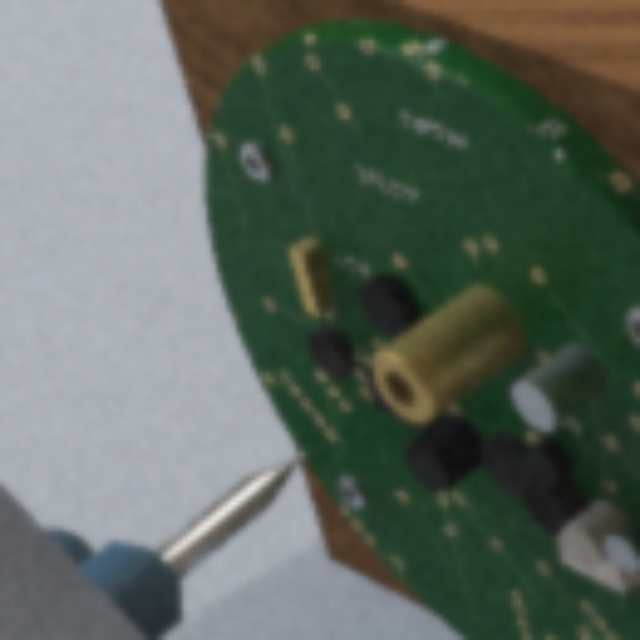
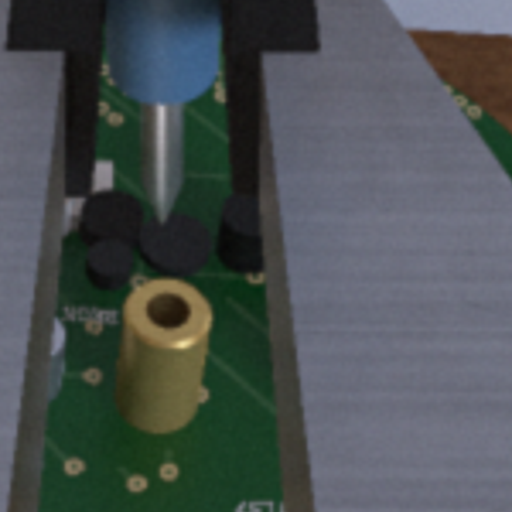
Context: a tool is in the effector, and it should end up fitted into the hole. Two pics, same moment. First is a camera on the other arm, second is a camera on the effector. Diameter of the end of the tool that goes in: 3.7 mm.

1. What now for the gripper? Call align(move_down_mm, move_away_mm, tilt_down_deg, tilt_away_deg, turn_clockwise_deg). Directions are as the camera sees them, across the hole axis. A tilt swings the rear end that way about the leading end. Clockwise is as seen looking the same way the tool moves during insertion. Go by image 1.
align(0.2, 2.7, -3, 4, 0)
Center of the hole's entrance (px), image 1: (400, 389)
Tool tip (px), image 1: (296, 461)
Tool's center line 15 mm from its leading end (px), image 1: (187, 548)
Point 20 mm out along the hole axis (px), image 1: (254, 493)
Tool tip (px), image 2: (162, 220)
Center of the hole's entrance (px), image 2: (168, 310)
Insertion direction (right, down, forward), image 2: [-0.08, 0.76, 0.64]
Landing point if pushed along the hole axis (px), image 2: (148, 325)
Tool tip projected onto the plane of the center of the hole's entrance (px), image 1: (409, 380)

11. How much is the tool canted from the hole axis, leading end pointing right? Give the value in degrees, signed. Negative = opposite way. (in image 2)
4.6

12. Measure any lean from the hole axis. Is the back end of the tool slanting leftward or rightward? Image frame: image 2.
It slants leftward.

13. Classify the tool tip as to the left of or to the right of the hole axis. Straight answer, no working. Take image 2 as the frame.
Left

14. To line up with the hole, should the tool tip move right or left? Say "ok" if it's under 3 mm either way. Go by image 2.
ok
